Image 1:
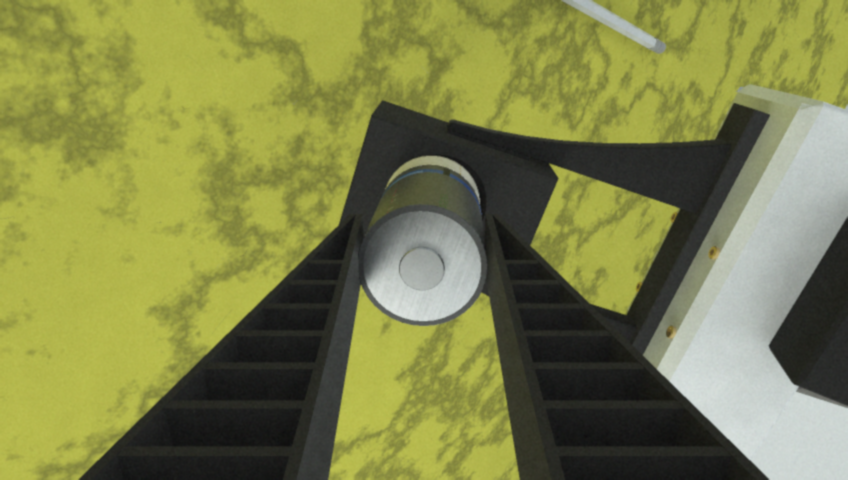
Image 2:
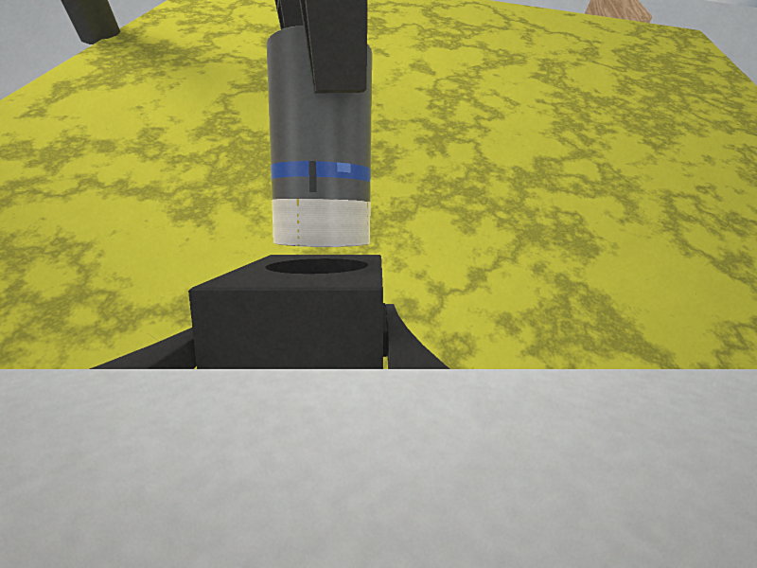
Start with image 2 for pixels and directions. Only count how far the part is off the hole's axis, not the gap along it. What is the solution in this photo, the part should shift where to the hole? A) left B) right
A
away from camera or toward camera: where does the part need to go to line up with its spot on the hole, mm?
toward camera, 2.3 mm
